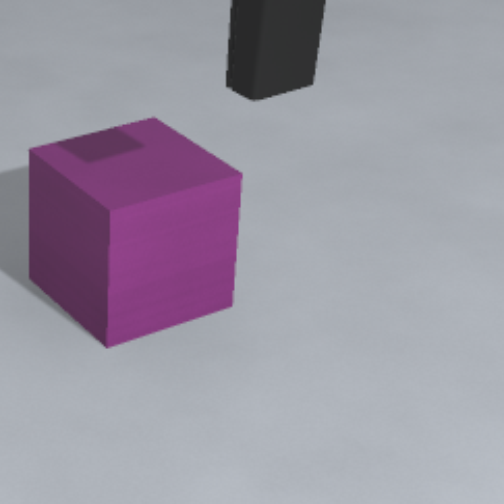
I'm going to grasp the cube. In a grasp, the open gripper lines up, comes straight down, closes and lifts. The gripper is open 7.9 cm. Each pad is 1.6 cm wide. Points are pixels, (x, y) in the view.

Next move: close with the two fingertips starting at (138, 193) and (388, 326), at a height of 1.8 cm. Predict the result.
A finger hits the cube on the way in.
